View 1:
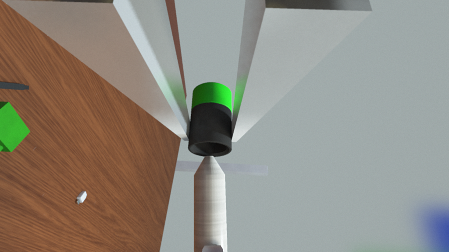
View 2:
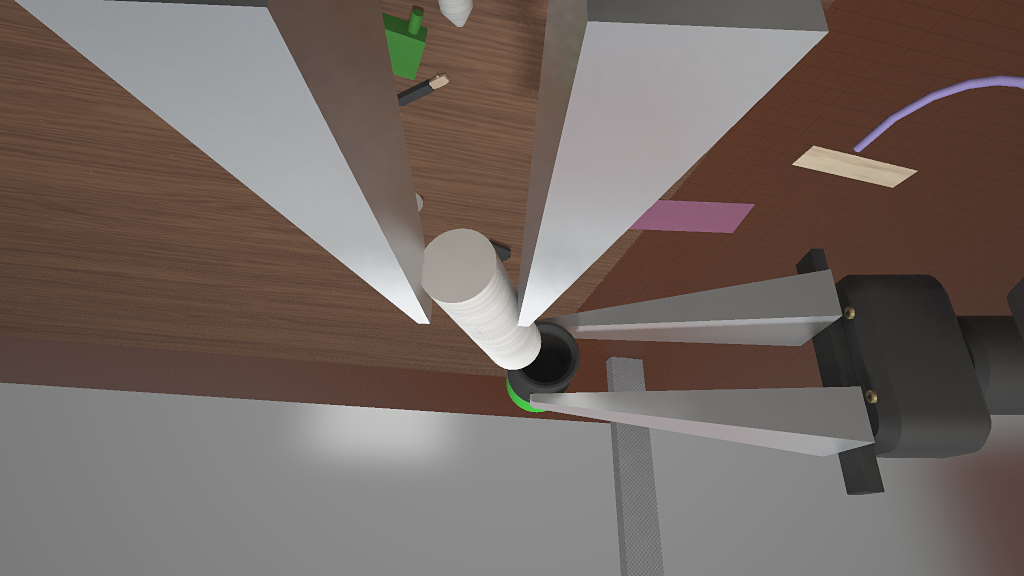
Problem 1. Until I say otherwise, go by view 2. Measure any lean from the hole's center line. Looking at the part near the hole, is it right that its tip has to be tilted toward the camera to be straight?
Yes
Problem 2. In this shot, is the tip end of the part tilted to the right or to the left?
It's tilted to the right.
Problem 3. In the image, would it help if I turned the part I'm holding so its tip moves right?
No
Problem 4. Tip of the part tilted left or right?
Right
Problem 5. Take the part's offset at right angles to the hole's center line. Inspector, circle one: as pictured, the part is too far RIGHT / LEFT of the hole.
Left
